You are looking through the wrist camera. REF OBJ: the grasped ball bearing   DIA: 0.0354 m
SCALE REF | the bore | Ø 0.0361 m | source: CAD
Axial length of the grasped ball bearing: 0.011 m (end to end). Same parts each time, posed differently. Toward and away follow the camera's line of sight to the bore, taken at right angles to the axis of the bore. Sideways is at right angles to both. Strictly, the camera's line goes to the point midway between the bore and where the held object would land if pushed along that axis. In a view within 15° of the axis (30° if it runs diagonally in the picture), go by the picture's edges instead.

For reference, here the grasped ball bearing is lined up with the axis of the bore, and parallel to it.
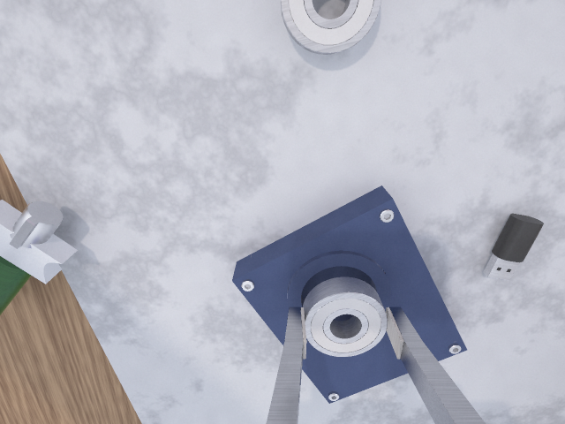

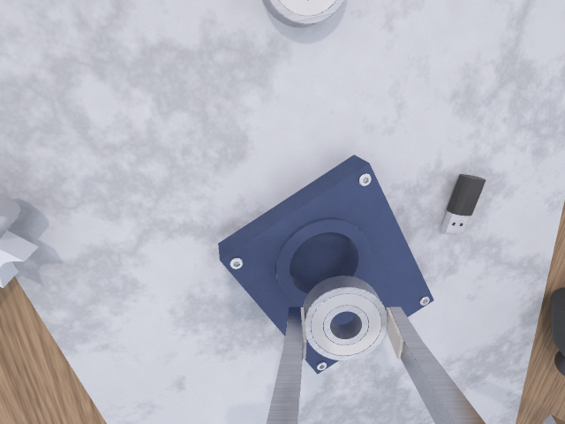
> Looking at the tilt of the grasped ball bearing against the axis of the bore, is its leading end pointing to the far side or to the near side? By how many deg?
13° to the far side
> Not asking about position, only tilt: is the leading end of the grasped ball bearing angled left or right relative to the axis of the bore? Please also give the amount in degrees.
7° right
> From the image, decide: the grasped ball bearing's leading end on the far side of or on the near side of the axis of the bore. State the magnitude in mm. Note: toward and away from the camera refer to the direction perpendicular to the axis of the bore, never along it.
11.0 mm to the far side
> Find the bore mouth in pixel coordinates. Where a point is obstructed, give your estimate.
(324, 265)

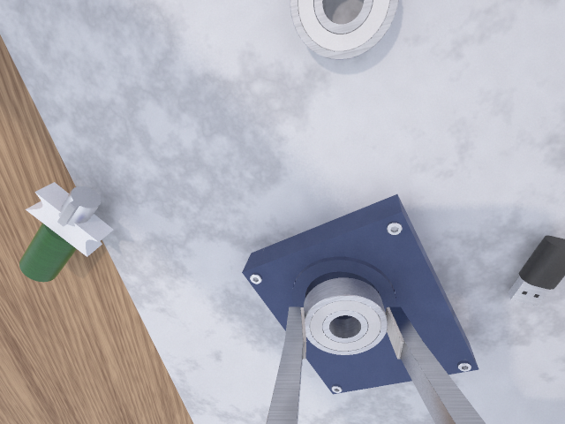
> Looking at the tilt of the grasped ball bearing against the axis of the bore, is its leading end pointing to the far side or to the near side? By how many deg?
1° to the far side
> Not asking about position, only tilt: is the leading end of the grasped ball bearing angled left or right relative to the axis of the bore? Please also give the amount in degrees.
8° left
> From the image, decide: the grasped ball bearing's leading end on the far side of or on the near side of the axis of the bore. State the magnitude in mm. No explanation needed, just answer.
3.9 mm to the near side
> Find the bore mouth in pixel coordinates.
(342, 301)
